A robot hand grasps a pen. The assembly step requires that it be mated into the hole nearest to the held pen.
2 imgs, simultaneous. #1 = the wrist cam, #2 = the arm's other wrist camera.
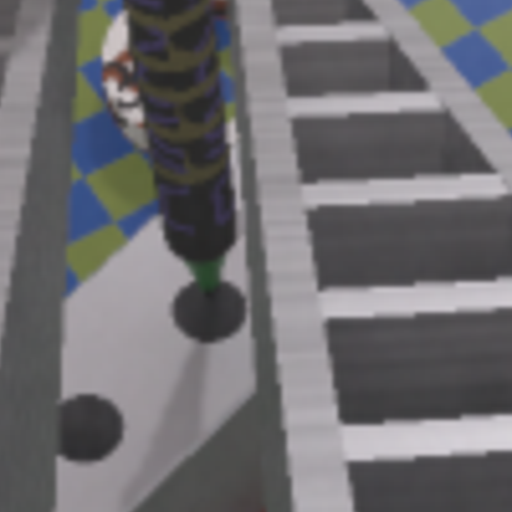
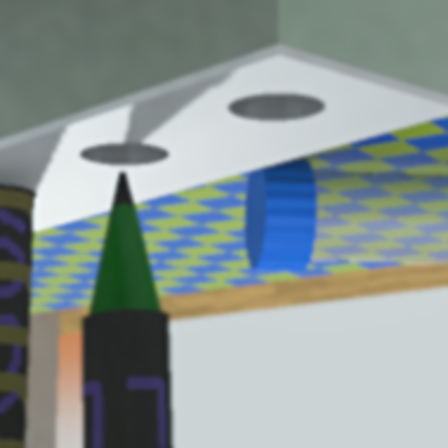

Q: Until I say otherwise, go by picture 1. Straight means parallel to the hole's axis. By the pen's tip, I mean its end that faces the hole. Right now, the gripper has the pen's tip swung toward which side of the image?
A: Right
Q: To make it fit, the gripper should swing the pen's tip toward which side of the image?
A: Left
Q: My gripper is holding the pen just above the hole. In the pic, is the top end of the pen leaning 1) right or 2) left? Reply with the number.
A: 2
